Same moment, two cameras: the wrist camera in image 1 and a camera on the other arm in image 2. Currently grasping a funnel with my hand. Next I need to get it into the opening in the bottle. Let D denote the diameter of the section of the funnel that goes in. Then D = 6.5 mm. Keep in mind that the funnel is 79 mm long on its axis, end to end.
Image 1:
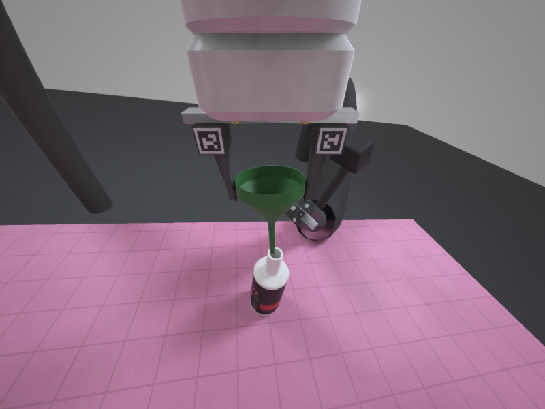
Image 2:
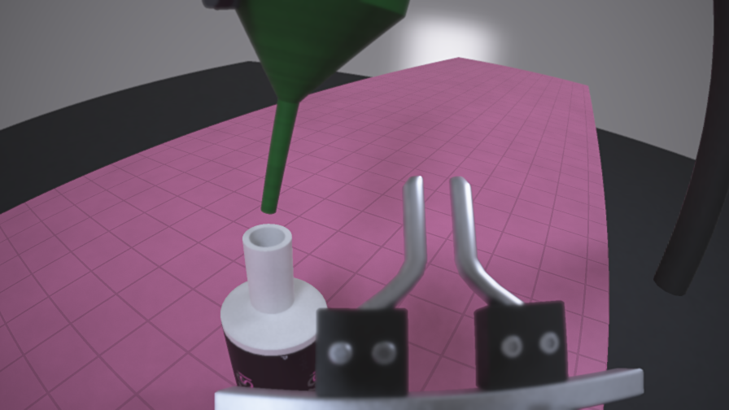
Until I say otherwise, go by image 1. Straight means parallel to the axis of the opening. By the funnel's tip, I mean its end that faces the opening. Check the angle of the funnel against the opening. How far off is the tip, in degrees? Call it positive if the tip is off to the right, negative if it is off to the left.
+10°
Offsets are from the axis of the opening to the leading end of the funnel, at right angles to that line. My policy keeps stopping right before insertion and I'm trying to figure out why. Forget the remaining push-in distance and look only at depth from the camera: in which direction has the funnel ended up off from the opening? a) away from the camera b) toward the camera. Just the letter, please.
b
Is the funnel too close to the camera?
Yes.
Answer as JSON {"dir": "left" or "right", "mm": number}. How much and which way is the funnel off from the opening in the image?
{"dir": "left", "mm": 3.3}
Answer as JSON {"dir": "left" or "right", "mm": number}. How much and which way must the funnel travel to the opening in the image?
{"dir": "right", "mm": 3.3}
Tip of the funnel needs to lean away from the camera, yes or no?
Yes
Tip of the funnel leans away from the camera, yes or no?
No
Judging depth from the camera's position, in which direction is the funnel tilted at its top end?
Away from the camera's position
